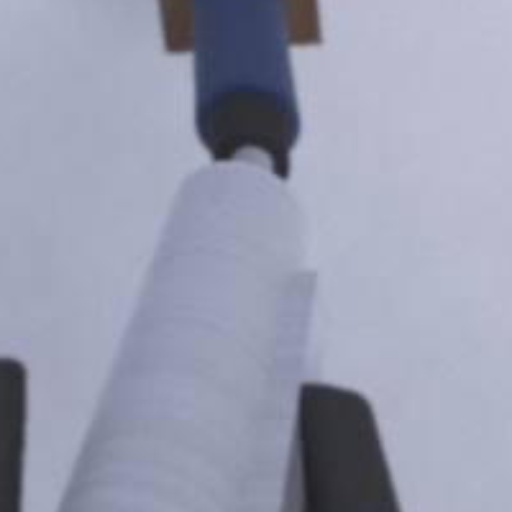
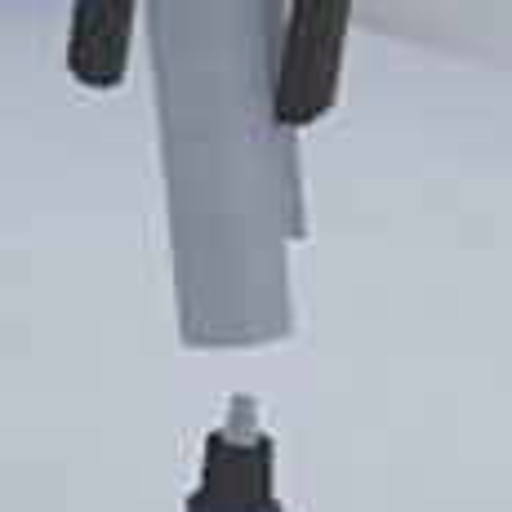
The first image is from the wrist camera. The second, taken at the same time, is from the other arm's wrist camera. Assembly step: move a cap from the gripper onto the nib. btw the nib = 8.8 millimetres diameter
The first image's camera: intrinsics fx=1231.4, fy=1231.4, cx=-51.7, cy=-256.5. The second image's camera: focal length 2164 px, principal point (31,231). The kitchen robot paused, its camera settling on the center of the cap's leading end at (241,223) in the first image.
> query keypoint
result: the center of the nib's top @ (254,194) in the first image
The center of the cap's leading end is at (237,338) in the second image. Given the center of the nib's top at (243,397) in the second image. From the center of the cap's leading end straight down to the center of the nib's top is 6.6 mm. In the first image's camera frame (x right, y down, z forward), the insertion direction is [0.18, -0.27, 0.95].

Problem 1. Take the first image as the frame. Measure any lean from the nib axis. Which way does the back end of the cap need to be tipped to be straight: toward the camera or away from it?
The back end needs to be tipped away from the camera.
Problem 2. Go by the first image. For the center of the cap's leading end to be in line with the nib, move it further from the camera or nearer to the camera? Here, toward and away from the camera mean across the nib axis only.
further
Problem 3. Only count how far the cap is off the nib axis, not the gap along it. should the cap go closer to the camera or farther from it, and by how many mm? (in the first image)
farther from the camera, 1.5 mm
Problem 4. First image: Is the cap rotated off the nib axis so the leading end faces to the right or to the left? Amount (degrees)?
right, 11°
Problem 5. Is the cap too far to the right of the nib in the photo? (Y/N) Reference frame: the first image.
N
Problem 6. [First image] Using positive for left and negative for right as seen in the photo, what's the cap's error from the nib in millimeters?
+1.4 mm
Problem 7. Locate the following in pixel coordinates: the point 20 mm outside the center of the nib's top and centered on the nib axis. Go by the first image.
(267,337)
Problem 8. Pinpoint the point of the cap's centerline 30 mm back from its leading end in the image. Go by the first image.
(179,451)
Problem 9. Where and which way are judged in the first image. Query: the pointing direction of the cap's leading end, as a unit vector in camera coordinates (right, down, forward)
[0.37, -0.21, 0.91]
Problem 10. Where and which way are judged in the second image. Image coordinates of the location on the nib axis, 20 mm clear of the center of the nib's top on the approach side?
(258,228)
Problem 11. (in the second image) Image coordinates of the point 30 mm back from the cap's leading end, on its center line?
(211,78)
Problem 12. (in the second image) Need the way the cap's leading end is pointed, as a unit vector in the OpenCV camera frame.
[0.11, 0.99, 0.12]
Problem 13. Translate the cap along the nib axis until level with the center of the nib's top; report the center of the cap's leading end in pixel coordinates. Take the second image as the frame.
(233,392)
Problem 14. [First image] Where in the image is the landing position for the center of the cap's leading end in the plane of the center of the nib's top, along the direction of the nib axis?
(238,181)
